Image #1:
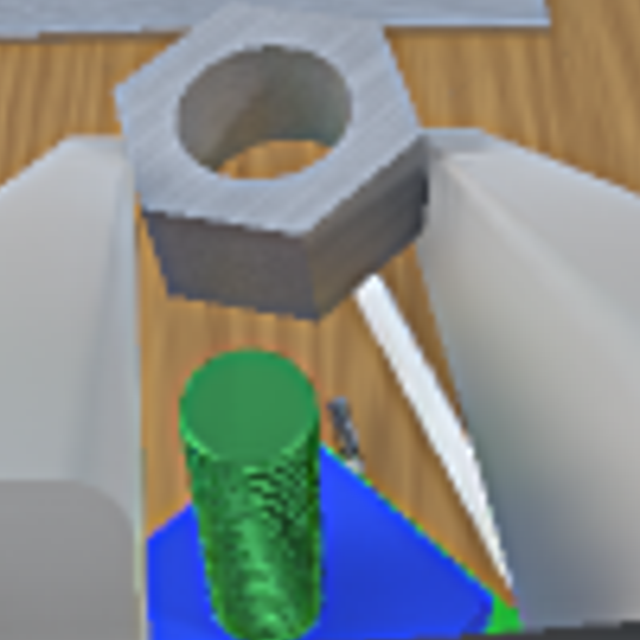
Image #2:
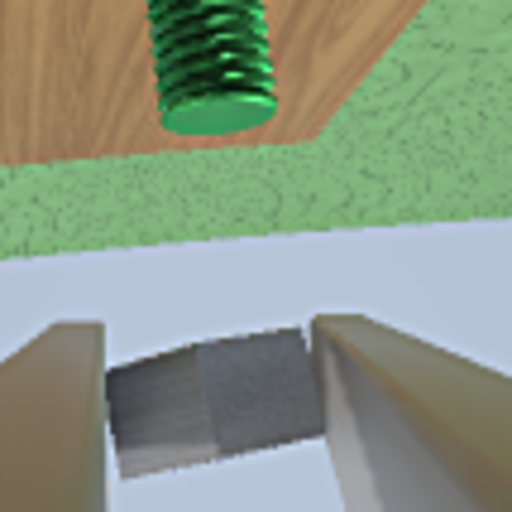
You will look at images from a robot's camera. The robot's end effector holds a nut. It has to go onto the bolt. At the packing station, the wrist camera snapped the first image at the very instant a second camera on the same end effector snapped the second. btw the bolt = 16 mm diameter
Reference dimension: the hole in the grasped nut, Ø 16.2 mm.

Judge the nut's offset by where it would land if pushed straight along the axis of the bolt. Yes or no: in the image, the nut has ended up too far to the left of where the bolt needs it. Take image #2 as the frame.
Yes
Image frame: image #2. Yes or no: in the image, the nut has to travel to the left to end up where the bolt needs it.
No
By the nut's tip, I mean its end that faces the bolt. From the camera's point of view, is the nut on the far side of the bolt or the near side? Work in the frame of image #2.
The far side
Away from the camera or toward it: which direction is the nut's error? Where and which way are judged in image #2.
Away from the camera.
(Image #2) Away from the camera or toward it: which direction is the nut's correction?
Toward the camera.
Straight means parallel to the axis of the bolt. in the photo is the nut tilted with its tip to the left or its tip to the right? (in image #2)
left
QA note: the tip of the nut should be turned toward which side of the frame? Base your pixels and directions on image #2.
Right
